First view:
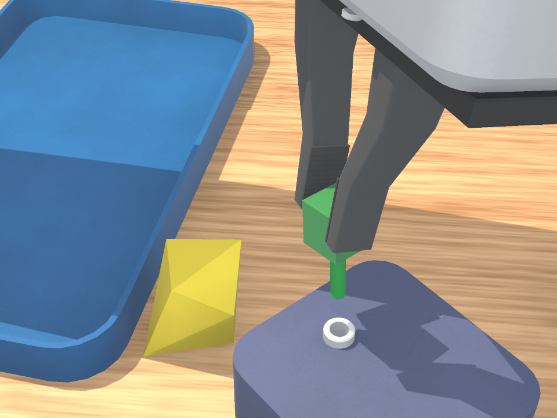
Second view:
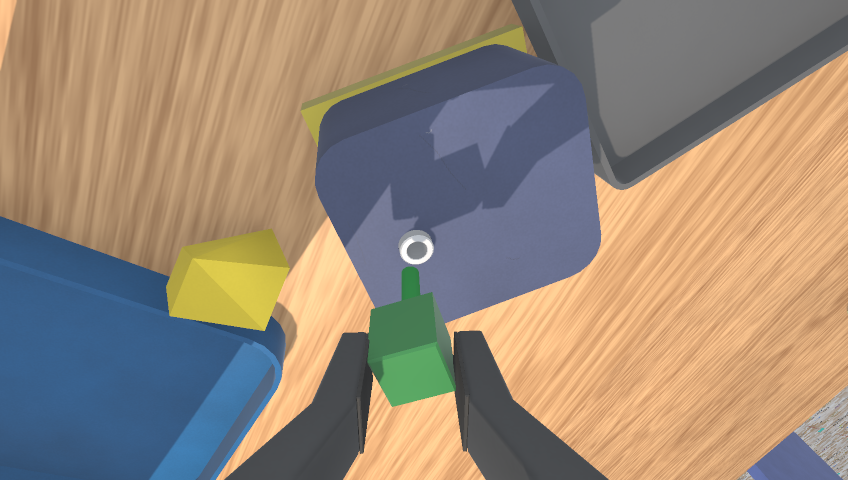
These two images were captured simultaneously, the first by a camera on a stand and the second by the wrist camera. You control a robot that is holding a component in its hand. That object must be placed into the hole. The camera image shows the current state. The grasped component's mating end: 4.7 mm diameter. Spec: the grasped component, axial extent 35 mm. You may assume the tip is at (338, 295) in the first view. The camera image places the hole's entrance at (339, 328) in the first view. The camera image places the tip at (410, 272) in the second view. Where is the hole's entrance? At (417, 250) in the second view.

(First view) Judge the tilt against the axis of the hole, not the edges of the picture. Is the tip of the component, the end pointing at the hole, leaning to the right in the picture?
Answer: Yes
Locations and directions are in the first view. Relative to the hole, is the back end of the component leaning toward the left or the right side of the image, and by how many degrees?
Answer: Toward the left side, 4 degrees
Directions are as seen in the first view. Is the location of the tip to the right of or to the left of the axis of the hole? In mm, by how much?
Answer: left, 1.2 mm
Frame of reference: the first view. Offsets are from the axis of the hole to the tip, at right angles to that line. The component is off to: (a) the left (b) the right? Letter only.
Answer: a
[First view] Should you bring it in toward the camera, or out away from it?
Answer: In toward the camera
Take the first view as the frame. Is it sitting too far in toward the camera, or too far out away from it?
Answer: Too far out away from it
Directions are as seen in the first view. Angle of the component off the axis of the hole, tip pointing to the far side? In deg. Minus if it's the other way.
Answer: -6
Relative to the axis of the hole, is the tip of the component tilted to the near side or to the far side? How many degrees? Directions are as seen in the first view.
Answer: near side, 6°
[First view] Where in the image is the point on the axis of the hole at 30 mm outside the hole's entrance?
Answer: (345, 260)
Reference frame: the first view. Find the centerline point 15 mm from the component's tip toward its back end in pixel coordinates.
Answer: (337, 256)
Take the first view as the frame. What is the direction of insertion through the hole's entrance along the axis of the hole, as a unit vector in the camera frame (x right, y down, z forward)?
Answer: [-0.01, 0.74, 0.67]
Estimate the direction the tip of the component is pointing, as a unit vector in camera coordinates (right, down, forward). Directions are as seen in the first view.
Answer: [0.04, 0.81, 0.58]
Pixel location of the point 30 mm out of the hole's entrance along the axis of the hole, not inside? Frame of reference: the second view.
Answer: (438, 319)
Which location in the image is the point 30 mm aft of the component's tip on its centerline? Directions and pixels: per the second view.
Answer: (412, 357)
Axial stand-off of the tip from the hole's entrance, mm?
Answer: 11.3 mm
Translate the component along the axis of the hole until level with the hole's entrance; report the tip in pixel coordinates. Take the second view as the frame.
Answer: (404, 250)
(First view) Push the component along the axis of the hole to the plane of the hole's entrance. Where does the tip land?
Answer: (336, 319)
